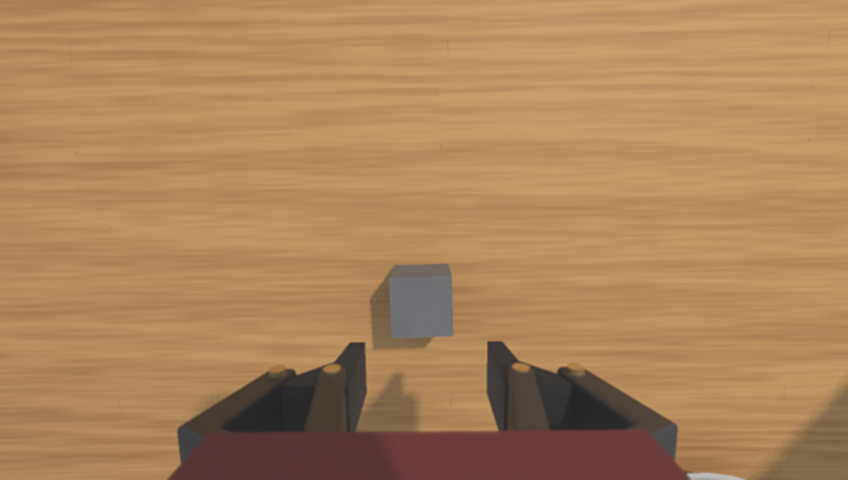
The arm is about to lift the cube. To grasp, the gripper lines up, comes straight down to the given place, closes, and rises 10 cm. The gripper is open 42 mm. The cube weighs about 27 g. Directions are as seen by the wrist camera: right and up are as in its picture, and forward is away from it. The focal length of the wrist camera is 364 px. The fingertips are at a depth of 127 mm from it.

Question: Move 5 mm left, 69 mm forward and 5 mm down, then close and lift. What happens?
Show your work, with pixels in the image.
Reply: Open fingertips: (378, 332) and (456, 332)
Their height above the table: 20 mm
Way in: clear.
The fingers overlap it by 11 mm from their tips.
Width at the pads: 30 mm
Once gripped, the pads press on it head-on.
Weight: about 27 g
Center of mass: (421, 298), 14 mm horizontally from the middle of where it's gripped
The pads can hold that.
Answer: It's held firmly, and lifts cleanly.
